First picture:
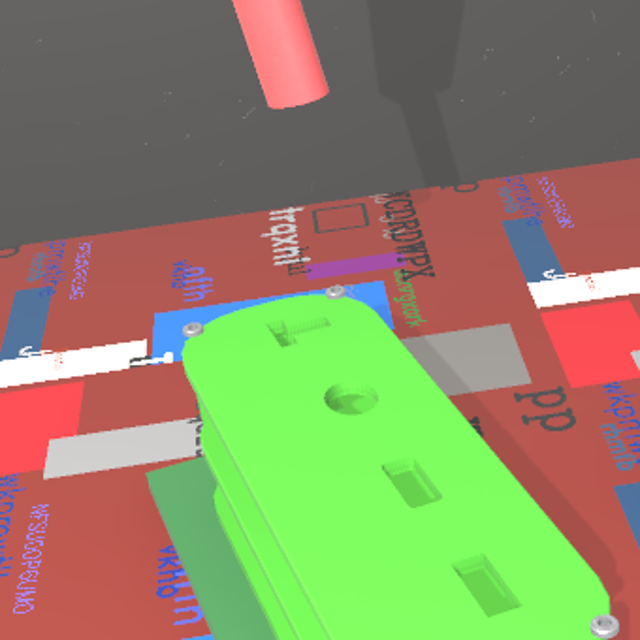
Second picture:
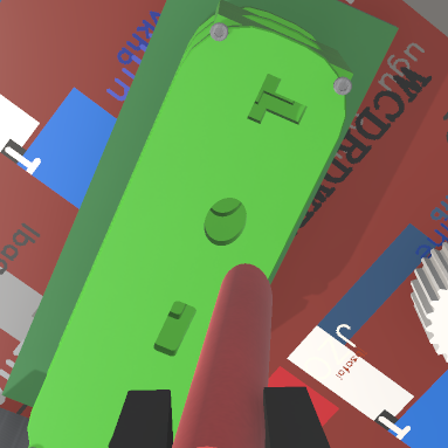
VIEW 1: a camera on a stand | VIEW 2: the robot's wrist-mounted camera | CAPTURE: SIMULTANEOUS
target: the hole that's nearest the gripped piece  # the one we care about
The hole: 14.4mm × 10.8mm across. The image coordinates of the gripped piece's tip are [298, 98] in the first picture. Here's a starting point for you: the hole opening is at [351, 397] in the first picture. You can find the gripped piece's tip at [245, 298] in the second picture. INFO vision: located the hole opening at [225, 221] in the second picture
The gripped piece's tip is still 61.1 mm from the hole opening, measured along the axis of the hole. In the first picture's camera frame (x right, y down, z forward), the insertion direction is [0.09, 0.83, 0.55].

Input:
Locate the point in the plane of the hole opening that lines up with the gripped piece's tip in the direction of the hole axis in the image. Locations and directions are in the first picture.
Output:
[341, 376]
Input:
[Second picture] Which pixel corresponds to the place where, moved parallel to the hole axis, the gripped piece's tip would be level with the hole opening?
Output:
[243, 193]
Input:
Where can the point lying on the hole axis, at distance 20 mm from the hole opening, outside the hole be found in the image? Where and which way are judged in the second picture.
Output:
[224, 251]
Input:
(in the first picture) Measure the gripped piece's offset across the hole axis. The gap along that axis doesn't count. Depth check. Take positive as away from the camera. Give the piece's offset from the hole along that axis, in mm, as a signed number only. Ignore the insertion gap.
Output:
+9.3
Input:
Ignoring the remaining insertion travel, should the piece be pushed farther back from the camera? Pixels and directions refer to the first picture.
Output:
No.
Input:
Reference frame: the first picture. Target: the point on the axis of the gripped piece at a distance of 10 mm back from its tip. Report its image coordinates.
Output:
[281, 46]
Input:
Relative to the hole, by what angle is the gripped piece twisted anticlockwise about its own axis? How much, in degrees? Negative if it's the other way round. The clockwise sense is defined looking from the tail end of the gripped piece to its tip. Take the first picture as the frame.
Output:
24.7
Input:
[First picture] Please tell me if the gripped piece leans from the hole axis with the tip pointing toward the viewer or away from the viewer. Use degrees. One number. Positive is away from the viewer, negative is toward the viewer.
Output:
-6.9
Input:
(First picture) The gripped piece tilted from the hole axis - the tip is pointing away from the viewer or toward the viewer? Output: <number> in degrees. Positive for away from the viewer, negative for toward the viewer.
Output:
-6.9
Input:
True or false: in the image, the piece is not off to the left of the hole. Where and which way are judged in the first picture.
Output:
False
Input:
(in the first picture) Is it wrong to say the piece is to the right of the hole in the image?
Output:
Yes
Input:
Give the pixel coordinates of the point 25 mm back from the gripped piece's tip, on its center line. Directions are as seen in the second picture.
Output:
[238, 339]
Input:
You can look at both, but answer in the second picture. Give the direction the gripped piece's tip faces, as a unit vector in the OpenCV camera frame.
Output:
[0.09, -0.07, 0.99]
